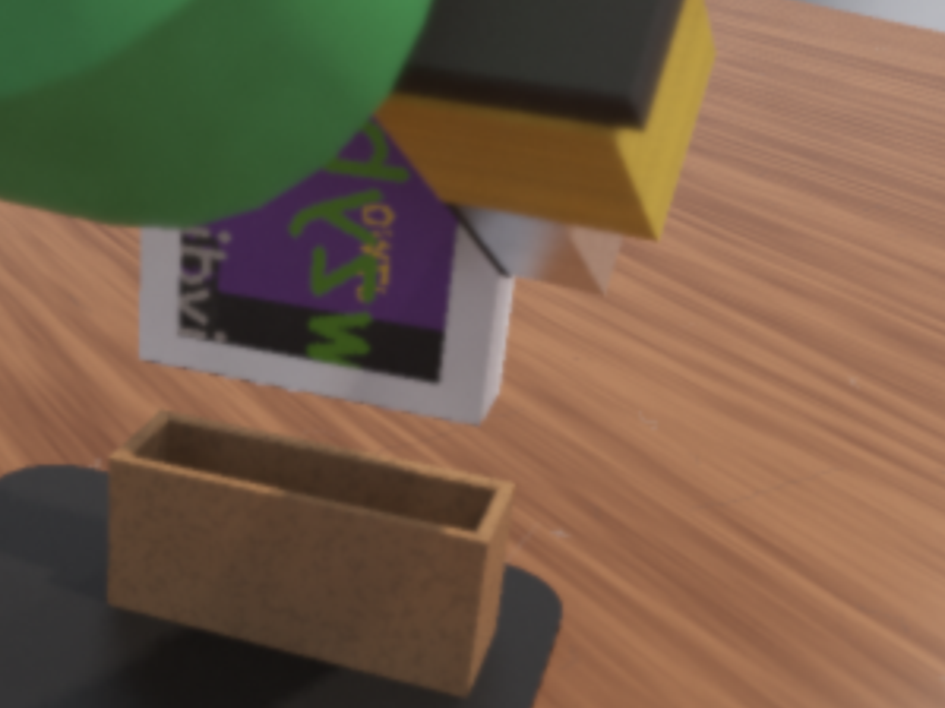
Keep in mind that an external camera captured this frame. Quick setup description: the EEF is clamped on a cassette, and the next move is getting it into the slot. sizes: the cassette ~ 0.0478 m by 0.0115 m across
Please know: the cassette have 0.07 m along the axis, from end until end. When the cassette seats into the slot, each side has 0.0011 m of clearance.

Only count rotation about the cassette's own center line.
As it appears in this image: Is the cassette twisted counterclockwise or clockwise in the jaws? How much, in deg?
Counterclockwise, 8.5°
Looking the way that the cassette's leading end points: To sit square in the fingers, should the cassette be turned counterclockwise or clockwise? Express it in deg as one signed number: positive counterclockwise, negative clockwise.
-8.5
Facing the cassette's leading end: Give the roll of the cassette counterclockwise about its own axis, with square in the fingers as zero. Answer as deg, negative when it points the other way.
-8.5
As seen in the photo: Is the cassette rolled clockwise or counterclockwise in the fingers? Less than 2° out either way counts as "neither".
Counterclockwise
